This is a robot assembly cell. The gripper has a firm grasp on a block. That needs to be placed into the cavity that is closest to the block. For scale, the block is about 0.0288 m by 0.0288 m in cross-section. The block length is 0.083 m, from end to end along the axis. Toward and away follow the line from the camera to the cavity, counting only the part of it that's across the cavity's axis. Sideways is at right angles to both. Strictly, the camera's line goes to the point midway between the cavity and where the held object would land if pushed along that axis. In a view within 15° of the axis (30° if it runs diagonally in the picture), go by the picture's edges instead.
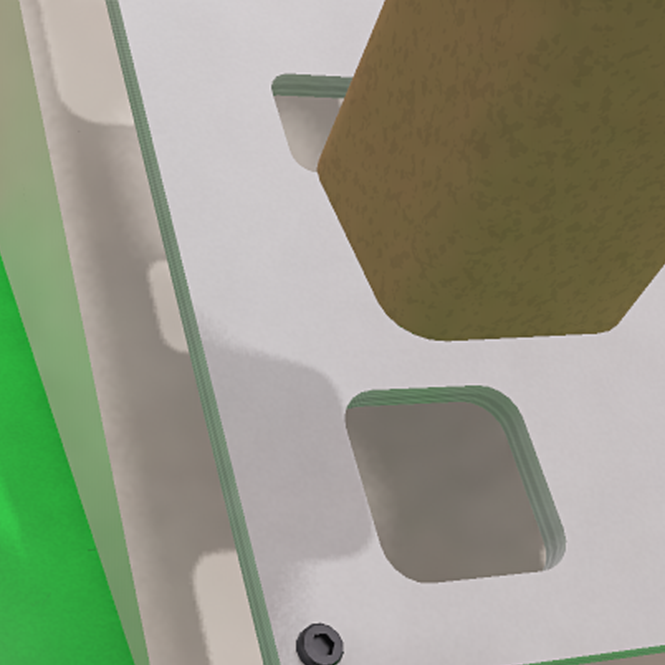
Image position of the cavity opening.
[455, 478]

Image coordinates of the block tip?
[466, 237]

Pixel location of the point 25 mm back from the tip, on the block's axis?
[584, 34]

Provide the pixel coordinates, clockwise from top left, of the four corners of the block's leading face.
[302, 147], [523, 149], [639, 332], [397, 344]

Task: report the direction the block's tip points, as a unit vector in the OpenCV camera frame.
[-0.22, 0.59, 0.77]

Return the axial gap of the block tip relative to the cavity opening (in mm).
43.9 mm

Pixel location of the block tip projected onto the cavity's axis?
[652, 308]

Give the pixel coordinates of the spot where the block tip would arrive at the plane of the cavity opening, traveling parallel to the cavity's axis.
[309, 427]

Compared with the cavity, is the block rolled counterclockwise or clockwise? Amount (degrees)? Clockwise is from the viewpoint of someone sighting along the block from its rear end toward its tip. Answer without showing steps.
counterclockwise, 1 degree

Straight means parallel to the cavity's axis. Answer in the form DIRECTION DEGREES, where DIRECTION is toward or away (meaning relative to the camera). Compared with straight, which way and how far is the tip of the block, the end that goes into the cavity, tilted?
toward 5

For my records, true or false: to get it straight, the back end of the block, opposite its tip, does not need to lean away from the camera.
True

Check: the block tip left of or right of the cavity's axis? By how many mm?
left, 19.5 mm

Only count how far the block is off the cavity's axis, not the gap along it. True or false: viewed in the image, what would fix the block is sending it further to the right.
True

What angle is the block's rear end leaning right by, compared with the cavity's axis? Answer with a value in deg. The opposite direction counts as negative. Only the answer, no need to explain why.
-9

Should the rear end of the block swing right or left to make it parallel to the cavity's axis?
right
